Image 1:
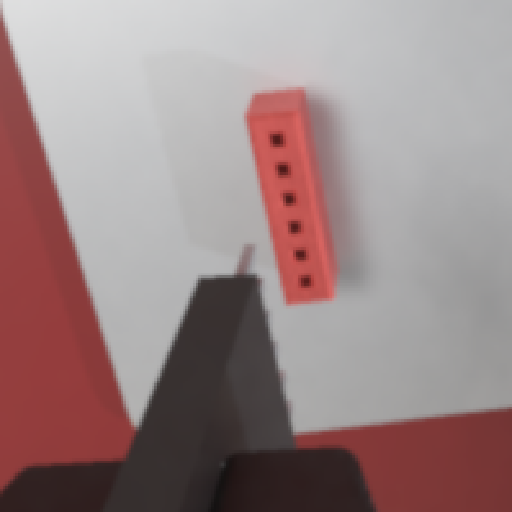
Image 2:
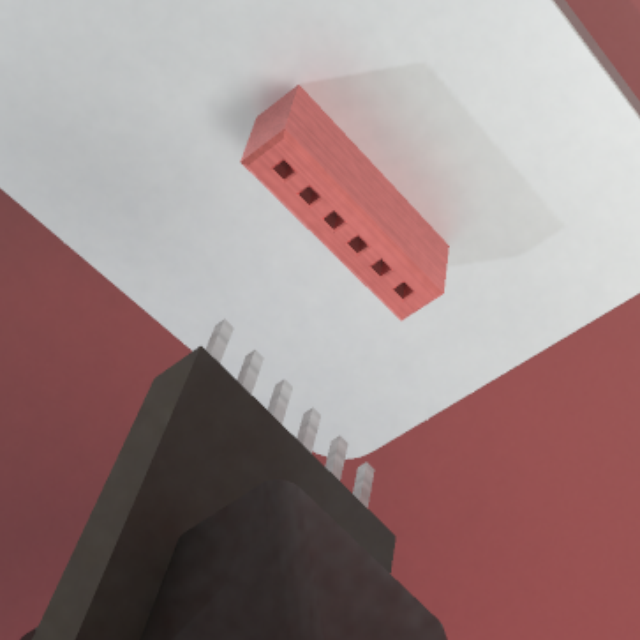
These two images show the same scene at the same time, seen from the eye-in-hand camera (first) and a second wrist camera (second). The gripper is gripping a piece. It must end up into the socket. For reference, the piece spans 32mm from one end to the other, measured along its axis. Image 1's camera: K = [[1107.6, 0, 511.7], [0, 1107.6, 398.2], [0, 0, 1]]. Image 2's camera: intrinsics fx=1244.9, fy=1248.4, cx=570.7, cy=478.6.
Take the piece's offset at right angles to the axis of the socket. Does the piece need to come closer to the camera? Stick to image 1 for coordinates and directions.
Yes.

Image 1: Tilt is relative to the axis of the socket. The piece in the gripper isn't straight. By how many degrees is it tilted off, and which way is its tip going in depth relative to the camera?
7°, tip toward the camera

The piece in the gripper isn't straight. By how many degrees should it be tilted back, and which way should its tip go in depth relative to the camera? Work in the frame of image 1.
7°, tip away from the camera

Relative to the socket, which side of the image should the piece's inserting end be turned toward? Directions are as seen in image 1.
Left

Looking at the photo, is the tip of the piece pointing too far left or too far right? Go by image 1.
It's pointing too far right.

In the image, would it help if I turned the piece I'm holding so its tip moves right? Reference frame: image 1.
No
